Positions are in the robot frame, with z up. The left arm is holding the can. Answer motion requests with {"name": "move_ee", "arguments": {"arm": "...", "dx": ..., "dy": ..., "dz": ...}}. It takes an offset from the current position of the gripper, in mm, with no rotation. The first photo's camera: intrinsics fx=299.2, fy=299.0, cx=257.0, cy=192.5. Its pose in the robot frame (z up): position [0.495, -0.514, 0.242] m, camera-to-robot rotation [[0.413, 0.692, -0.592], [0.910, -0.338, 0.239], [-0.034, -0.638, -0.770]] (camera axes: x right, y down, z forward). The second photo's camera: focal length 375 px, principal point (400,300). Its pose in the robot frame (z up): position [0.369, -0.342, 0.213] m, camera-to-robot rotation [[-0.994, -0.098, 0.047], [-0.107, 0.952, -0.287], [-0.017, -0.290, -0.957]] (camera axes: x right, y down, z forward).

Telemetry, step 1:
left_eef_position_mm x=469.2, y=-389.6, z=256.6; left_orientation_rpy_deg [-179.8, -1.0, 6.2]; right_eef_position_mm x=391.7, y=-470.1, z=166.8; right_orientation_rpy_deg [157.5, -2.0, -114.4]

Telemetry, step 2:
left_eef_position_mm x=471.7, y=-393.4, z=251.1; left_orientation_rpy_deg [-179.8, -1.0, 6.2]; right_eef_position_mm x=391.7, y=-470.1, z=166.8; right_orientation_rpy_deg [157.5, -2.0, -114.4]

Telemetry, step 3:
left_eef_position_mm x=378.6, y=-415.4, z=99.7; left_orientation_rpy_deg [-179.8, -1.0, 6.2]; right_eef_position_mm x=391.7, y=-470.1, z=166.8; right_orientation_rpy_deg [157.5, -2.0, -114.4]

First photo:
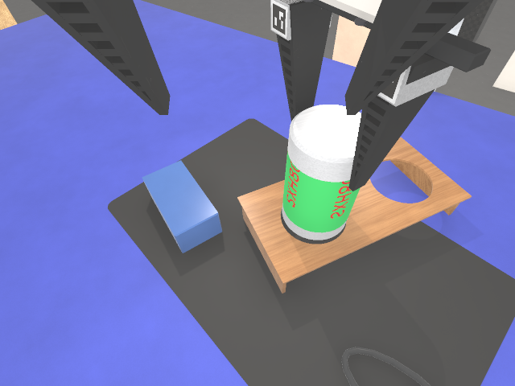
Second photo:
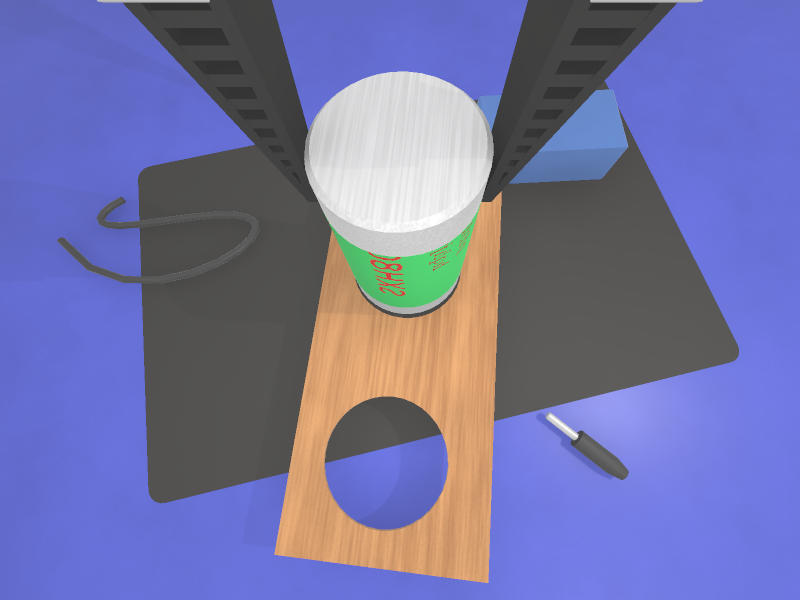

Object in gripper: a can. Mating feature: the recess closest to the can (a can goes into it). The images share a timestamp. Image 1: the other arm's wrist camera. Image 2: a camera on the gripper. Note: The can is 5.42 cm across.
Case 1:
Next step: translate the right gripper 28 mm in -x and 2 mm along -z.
{"name": "move_ee", "arguments": {"arm": "right", "dx": -28.0, "dy": 0.0, "dz": -2.0}}

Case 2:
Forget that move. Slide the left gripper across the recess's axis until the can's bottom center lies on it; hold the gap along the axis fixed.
{"name": "move_ee", "arguments": {"arm": "left", "dx": 0.0, "dy": -0.2, "dz": 0.0}}

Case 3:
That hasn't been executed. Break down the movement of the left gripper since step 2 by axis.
x=-93.1, y=-22.0, z=-151.4

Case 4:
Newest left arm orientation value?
[-179.8, -1.0, 6.2]
